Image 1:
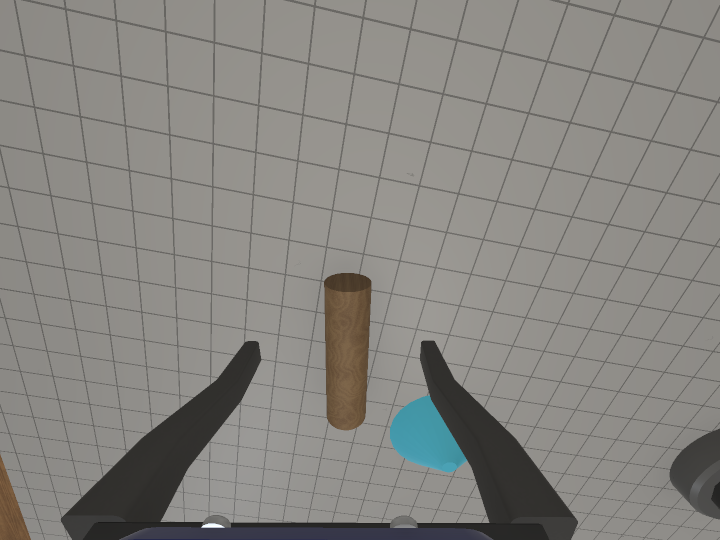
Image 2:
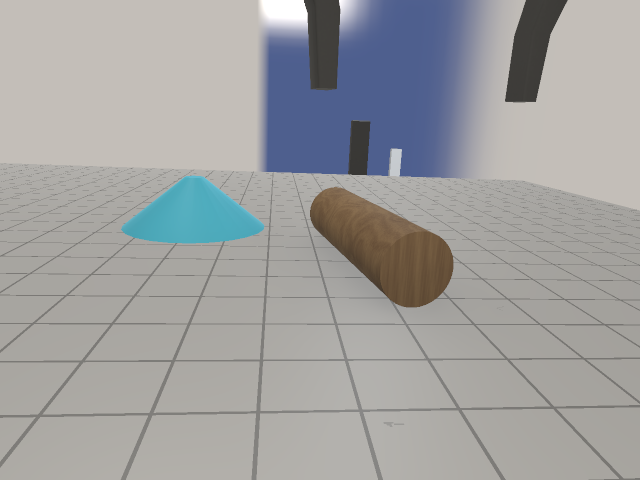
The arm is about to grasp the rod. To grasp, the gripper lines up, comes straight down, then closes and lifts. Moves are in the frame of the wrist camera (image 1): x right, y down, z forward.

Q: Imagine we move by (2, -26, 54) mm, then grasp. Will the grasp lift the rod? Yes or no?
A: Yes

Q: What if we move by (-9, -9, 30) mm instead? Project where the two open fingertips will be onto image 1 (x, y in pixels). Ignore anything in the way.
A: (261, 318) and (391, 317)

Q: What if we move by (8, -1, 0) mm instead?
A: (278, 348) and (439, 347)

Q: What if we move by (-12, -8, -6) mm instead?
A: (223, 335) and (392, 334)

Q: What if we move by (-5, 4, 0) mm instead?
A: (247, 361) and (408, 360)

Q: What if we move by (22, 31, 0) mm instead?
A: (313, 426) and (474, 426)

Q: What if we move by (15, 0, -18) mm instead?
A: (285, 364) and (472, 364)

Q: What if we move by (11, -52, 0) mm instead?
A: (287, 228) and (447, 226)

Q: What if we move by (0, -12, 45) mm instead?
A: (286, 309) and (404, 309)
